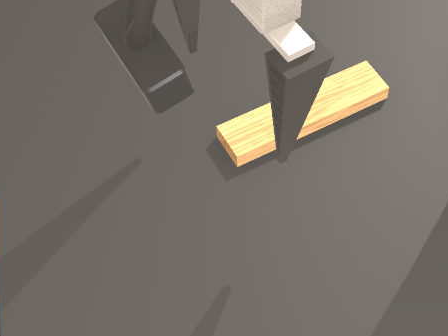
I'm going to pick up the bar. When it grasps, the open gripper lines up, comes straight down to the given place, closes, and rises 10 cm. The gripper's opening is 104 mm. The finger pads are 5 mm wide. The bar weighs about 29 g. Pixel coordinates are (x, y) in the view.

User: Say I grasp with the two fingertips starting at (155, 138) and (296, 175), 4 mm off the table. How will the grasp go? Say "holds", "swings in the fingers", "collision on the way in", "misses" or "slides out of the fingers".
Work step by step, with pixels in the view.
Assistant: Way in: clear.
The fingers overlap it by 9 mm from their tips.
They meet a corner or a slope.
That's too steep for friction to hold.
Answer: slides out of the fingers
